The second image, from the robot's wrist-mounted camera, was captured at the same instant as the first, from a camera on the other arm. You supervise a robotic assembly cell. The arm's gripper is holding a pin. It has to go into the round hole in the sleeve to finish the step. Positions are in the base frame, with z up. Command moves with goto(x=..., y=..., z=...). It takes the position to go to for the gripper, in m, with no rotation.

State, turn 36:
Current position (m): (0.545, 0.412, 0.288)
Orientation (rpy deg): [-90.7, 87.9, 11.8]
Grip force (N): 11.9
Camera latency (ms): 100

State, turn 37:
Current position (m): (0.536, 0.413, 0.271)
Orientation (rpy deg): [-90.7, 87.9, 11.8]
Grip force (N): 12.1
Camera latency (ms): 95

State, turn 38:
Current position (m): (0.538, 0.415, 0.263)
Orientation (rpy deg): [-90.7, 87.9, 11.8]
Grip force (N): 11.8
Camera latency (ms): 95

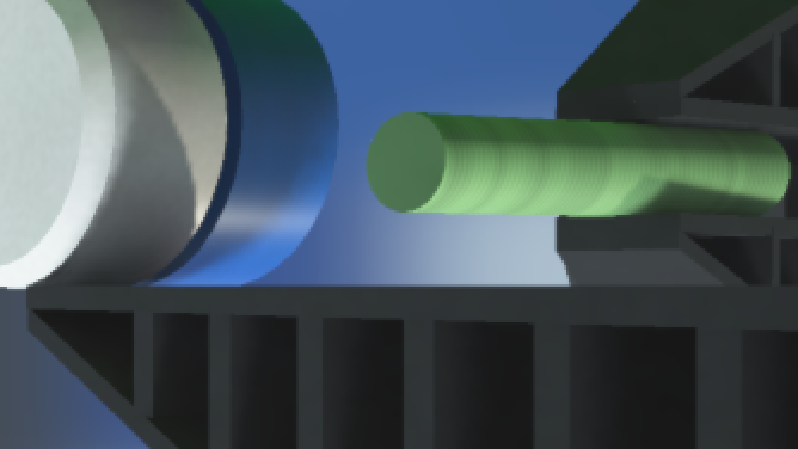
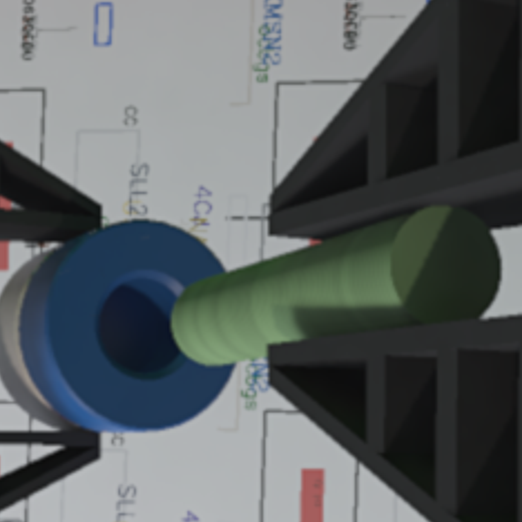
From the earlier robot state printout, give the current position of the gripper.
(0.538, 0.415, 0.263)

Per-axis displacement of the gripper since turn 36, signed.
(-0.007, 0.003, -0.025)

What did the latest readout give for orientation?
[-90.7, 87.9, 11.8]
